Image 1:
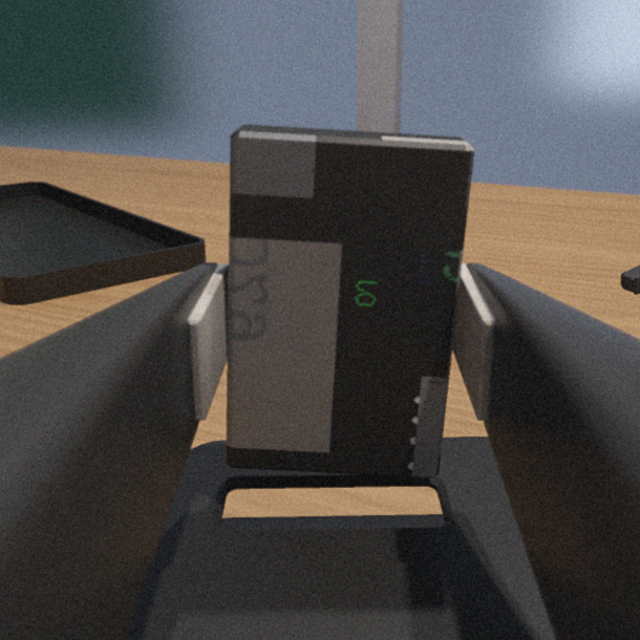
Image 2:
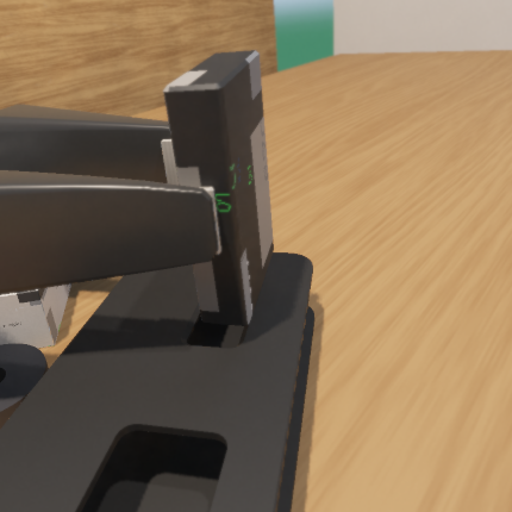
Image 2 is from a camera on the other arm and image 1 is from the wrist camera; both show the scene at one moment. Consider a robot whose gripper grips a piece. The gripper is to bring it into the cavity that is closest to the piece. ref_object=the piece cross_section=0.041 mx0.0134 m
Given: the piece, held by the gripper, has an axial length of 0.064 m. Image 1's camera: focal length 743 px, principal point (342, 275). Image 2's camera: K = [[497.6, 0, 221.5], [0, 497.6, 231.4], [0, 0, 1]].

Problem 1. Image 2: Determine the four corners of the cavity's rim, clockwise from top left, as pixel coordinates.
(220, 266), (262, 267), (236, 345), (184, 341)

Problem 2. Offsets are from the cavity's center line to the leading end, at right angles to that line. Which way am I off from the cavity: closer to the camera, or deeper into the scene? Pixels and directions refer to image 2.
Closer to the camera.

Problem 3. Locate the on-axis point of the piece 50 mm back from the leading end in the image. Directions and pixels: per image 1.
(348, 210)

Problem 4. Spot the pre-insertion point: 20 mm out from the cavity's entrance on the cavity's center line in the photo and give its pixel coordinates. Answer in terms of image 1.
(332, 408)

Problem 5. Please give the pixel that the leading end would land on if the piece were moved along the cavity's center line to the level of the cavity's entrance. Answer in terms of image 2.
(243, 301)

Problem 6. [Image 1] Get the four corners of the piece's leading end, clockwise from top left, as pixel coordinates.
(237, 437), (427, 447), (434, 478), (229, 467)

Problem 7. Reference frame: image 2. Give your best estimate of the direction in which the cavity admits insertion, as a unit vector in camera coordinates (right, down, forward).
[0.10, 0.90, 0.42]

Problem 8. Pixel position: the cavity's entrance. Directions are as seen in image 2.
(227, 300)

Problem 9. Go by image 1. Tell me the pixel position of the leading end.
(332, 457)

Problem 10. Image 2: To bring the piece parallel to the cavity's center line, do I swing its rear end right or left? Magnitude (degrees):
Right, 1 degree

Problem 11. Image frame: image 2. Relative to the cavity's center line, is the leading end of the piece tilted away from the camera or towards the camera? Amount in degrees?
Away, 3 degrees

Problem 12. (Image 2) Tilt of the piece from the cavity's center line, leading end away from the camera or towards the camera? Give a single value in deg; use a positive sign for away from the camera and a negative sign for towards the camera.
3

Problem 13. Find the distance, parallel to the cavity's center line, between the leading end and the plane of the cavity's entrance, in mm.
7 mm

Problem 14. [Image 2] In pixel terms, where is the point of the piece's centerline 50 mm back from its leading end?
(222, 120)

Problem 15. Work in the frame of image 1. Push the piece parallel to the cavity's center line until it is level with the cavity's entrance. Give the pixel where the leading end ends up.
(332, 486)

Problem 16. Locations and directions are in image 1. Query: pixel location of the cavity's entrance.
(332, 500)

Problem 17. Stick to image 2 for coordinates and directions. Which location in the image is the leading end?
(241, 283)

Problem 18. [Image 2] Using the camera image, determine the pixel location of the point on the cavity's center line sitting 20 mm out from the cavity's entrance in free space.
(220, 243)

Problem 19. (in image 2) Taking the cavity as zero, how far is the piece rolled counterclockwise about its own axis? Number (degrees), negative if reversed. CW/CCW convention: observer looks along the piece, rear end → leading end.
-2

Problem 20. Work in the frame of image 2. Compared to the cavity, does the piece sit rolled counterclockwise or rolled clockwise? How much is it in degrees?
Clockwise, 2 degrees

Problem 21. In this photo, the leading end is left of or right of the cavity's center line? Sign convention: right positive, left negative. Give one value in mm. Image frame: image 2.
5

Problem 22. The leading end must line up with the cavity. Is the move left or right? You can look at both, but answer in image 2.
Left

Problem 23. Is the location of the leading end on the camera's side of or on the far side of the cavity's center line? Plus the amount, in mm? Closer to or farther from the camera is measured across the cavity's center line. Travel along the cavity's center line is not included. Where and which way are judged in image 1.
Far side, 5 mm

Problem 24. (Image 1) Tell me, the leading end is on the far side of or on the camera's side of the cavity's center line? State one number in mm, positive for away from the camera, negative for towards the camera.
5
